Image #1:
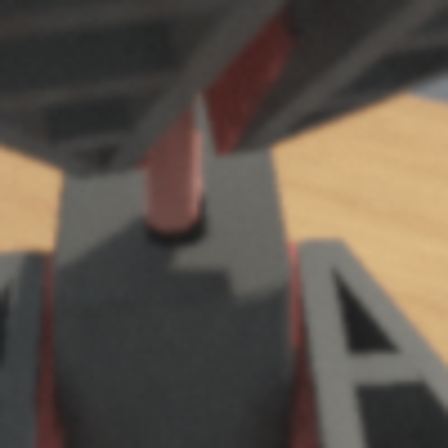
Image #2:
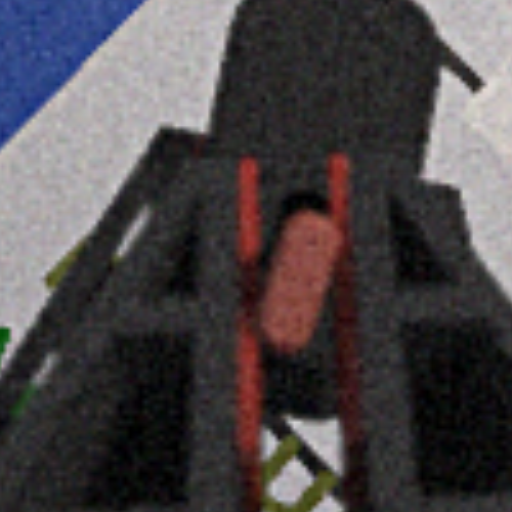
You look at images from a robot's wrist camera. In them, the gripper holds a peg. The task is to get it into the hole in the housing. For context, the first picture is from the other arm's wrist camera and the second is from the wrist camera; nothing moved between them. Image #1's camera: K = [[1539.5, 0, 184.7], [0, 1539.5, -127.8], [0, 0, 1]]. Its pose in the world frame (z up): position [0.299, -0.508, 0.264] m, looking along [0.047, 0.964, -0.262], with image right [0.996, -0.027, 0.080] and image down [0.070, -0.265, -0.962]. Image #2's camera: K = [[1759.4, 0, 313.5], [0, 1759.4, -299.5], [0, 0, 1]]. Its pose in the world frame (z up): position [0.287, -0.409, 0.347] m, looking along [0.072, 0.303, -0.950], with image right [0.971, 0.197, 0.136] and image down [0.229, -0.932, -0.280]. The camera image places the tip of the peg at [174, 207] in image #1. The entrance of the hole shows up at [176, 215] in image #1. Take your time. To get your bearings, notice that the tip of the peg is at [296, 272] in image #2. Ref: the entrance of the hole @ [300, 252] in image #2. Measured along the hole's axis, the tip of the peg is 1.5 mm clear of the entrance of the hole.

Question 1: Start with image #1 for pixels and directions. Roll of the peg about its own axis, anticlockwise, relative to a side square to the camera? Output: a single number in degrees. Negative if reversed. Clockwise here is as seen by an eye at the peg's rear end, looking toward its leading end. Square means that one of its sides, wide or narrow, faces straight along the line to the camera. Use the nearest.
-7
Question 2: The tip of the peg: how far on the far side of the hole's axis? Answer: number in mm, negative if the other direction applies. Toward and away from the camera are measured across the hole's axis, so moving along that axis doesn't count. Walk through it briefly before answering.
Leading end at [174, 207], hole at [176, 215]
Gap along the axis ≈ 1.5 mm
Pushed straight in, it lands at [175, 225]
Its miss has a component of 9.9 px nearer to the camera
Scale that way ≈ 6.94 px/mm
Offset = 9.9 / 6.94 = 1.4 mm
Answer: -1.4
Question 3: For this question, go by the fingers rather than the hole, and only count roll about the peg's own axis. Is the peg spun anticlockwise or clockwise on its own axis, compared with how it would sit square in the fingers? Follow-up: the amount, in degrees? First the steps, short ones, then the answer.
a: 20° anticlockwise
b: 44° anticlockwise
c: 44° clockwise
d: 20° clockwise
Across its leading end, its midline runs from [159, 207] to [190, 207]
Square in the fingers, that would run from [159, 209] to [189, 204]
So it's rolled about 20° clockwise
Answer: d
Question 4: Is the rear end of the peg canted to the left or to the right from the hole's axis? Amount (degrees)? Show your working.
Leading end at [174, 207]
10 mm back along its center line: [168, 78]
If it were straight, that would be at [170, 78]
The difference has a component of 2.6 px to the left
At about 14.39 px/mm, that's 2.6 / 14.39 = 0.2 mm
Its rear end leans asin(0.2 / 10) = 1° that way, so its leading end points to the right
Answer: 1° left
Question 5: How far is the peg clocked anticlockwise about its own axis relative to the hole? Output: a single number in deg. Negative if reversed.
-7
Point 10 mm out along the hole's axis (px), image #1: [172, 89]
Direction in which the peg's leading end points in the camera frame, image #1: [0.04, 0.96, 0.29]
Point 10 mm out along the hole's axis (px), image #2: [303, 254]
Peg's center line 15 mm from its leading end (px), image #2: [296, 277]
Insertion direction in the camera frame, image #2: [-0.03, 0.28, 0.96]
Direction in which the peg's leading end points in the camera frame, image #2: [-0.01, 0.29, 0.96]
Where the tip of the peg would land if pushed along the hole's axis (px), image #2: [295, 271]
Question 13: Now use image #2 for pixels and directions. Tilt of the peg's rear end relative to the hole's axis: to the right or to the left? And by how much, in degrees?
1° left
